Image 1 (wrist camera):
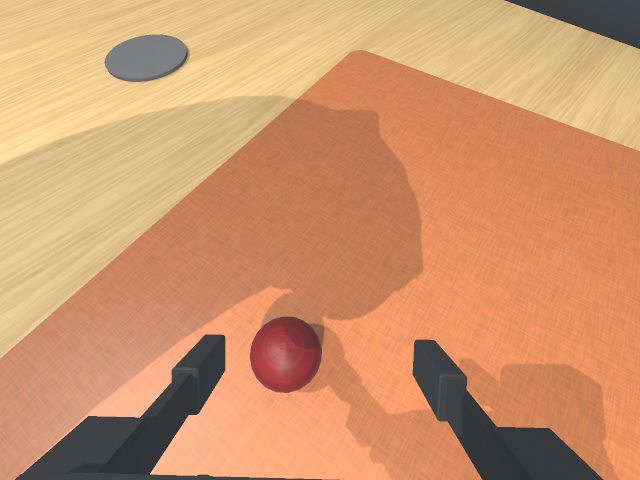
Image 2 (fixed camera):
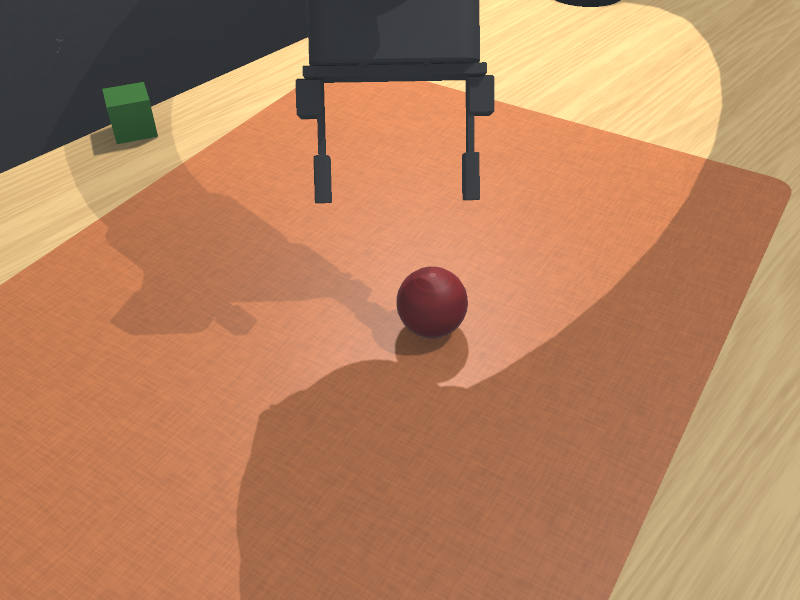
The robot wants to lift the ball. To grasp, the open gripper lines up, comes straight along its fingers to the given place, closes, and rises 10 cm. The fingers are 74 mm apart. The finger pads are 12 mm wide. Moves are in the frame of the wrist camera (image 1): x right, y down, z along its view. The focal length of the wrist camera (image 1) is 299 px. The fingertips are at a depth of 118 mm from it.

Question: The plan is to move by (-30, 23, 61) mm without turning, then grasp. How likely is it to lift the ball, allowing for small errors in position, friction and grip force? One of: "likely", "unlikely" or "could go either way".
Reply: likely

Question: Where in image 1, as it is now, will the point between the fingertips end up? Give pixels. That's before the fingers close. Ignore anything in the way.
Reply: (269, 354)

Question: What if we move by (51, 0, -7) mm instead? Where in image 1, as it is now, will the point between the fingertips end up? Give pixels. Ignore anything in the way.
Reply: (454, 362)

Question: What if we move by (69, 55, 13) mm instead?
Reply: (477, 468)

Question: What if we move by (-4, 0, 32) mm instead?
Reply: (310, 330)

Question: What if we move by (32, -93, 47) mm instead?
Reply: (377, 153)
